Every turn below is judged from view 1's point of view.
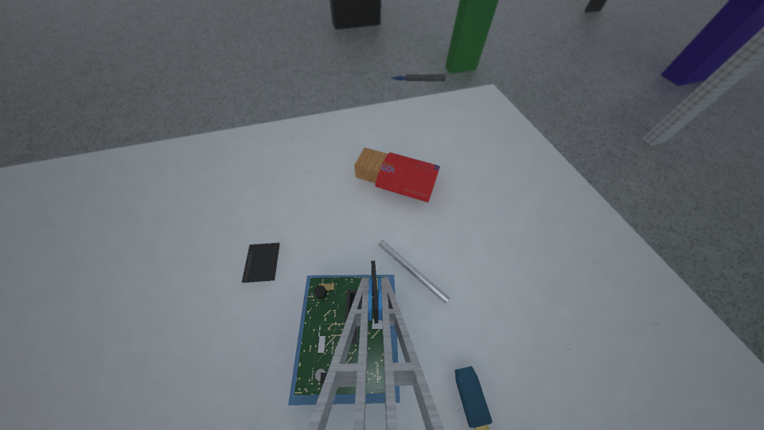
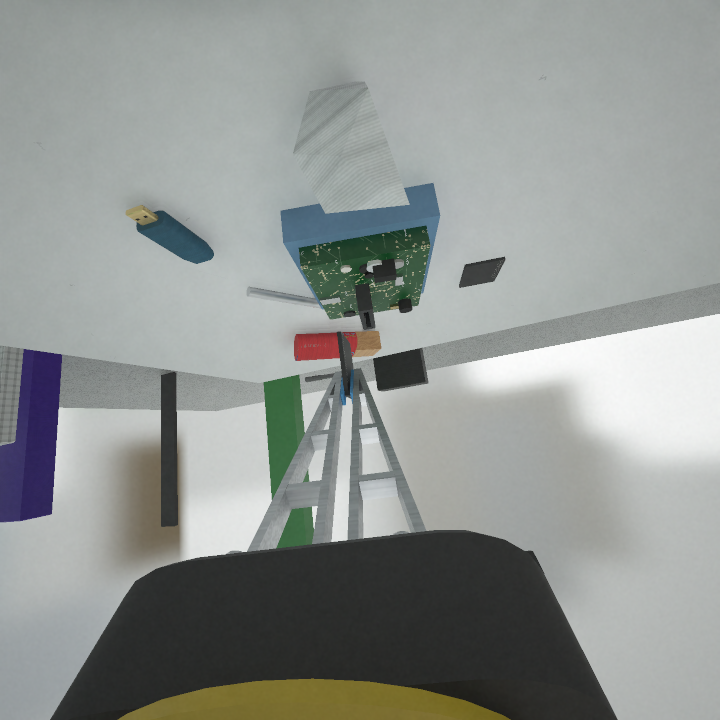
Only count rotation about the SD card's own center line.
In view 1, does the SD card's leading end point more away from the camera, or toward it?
away
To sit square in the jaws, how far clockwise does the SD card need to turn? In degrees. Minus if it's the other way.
+4
